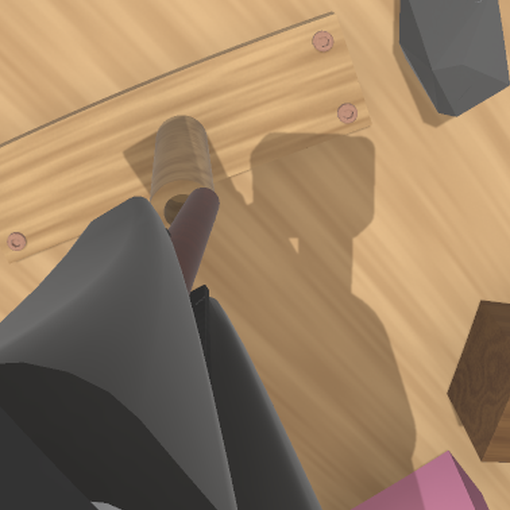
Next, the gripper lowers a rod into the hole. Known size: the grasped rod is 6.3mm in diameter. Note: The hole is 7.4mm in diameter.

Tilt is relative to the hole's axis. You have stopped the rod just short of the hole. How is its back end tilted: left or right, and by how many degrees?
Left, 6°

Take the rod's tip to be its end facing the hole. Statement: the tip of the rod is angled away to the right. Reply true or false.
true

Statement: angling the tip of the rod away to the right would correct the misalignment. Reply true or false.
false

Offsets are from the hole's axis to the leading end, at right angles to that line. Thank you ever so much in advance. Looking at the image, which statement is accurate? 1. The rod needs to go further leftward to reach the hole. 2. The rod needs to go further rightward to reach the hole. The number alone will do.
1

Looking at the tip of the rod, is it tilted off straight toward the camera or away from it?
Away

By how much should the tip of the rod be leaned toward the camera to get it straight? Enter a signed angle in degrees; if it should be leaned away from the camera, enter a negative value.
11°

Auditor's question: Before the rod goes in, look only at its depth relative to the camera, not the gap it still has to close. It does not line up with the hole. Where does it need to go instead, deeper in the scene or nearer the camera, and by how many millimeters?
Deeper in the scene, 1.9 mm

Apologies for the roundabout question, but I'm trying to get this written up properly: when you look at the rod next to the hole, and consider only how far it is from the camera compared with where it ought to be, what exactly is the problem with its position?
It's too close to the camera

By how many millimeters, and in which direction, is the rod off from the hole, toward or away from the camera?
1.9 mm toward the camera
